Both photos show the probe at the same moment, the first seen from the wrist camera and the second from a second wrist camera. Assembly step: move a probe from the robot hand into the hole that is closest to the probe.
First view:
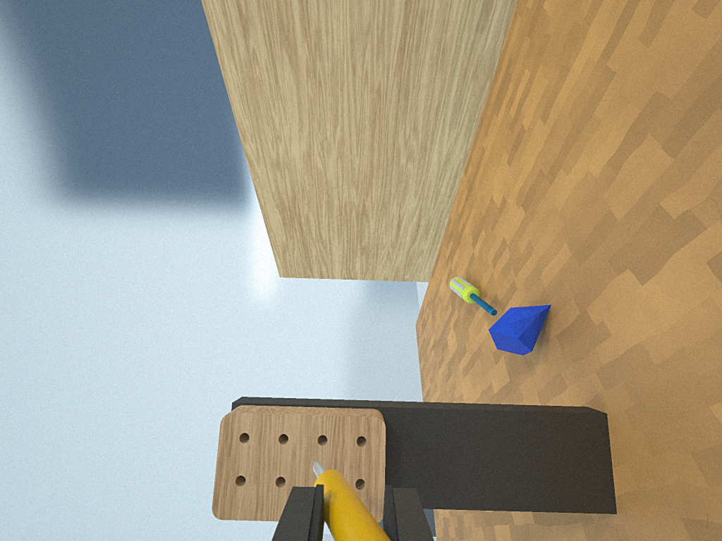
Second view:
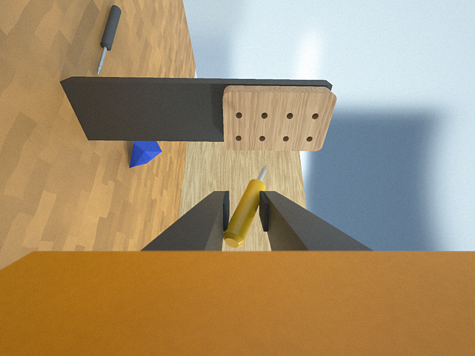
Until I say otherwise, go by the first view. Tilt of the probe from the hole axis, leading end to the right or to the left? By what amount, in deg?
Left, 19 deg

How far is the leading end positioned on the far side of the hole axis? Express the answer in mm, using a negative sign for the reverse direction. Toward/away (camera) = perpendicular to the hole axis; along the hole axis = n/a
-3

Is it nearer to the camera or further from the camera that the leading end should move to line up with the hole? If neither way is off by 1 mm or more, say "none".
Further

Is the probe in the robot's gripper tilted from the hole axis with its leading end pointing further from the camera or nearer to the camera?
Further

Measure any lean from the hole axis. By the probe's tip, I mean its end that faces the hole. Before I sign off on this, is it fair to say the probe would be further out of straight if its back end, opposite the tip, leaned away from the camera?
No
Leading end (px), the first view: (314,461)
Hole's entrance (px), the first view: (322,440)
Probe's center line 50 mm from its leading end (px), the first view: (356,533)
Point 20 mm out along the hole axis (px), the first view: (317,455)
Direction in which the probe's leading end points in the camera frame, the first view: [-0.35, 0.18, 0.92]
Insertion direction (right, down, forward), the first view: [-0.01, 0.17, 0.98]
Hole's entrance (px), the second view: (262,138)
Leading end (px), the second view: (265,165)
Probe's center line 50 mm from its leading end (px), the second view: (243,216)
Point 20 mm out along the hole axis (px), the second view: (264,151)
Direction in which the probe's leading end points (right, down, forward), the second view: [0.34, -0.60, 0.72]
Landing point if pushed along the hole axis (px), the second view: (261,141)
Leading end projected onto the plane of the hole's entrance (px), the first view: (323,433)
